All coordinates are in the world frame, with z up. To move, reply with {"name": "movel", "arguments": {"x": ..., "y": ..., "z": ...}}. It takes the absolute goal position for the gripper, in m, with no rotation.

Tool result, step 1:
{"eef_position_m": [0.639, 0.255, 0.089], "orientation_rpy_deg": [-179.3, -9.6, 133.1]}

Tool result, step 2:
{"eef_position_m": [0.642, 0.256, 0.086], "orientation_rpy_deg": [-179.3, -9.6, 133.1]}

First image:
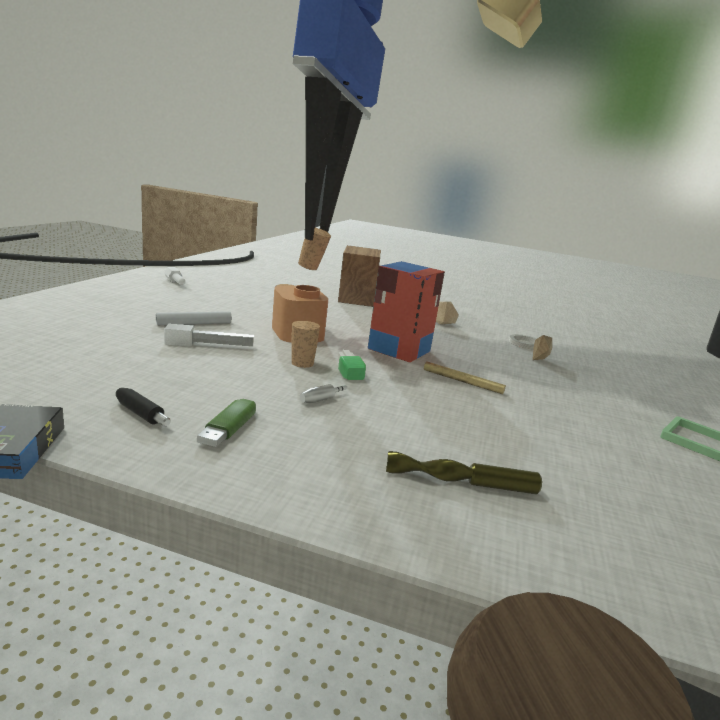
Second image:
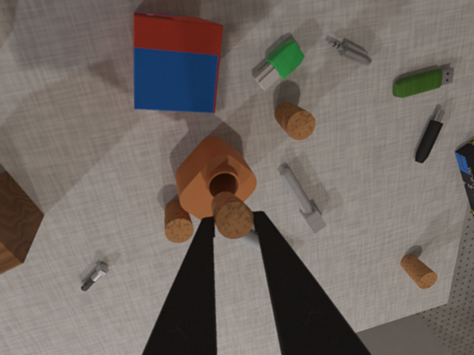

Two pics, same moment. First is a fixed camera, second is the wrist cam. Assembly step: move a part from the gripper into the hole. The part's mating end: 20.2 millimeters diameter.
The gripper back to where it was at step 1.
{"name": "movel", "arguments": {"x": 0.639, "y": 0.255, "z": 0.089}}

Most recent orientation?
[-179.3, -9.6, 133.1]
